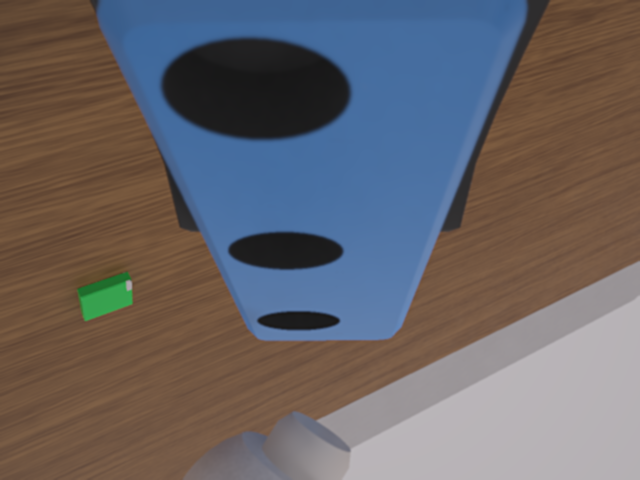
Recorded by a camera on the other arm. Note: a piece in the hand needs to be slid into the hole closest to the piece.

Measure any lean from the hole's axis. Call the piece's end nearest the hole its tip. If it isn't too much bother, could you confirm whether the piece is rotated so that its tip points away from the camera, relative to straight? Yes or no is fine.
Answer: No

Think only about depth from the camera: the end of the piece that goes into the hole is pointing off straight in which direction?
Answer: Toward the camera

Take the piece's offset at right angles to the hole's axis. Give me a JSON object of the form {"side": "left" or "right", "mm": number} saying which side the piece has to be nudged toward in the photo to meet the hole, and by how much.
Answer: {"side": "left", "mm": 5}

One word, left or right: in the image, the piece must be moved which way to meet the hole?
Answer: left

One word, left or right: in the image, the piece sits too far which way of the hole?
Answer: right

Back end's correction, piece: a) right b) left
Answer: a

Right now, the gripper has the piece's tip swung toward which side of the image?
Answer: Right

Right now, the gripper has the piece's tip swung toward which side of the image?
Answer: Right

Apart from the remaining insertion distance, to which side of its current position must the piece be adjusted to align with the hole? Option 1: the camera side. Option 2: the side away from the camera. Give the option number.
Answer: 2

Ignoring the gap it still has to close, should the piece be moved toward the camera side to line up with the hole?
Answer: No
